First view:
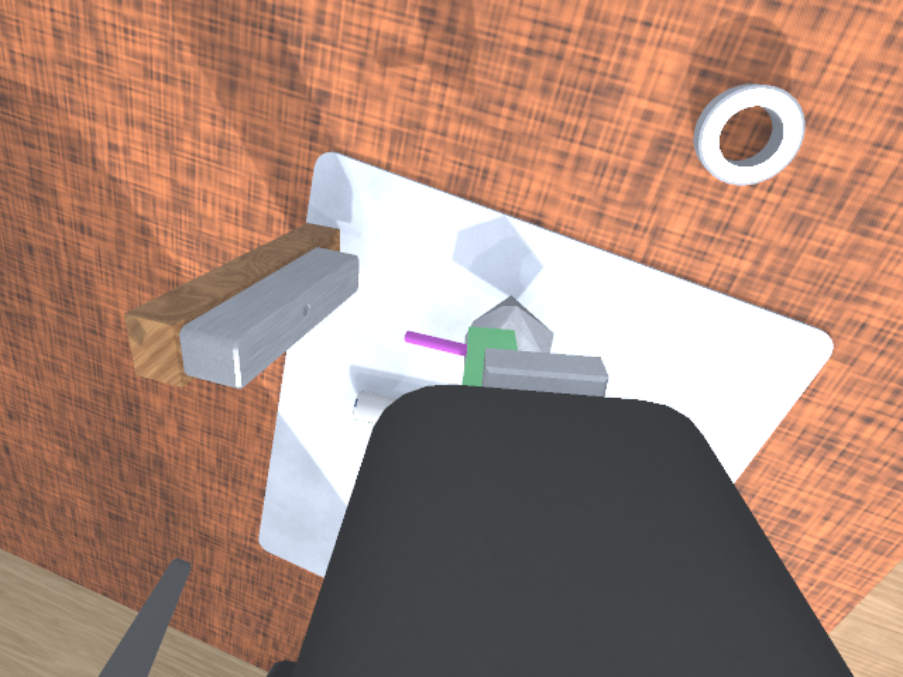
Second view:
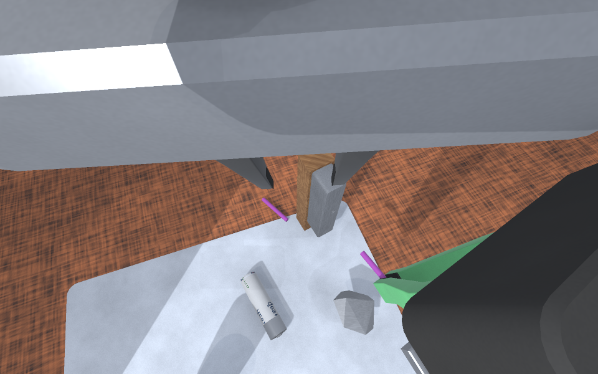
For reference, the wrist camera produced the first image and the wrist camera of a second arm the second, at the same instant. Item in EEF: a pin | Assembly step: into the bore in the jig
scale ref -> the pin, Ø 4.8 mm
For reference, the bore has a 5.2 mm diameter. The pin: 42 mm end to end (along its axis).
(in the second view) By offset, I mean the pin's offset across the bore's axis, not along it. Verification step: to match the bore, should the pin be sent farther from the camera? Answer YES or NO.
YES
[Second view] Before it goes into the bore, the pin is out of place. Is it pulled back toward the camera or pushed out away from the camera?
Pulled back
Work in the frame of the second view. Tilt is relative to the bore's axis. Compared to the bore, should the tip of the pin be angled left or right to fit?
Right.
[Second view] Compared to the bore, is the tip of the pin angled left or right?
Left.
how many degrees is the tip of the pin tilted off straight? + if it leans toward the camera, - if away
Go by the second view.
-5°
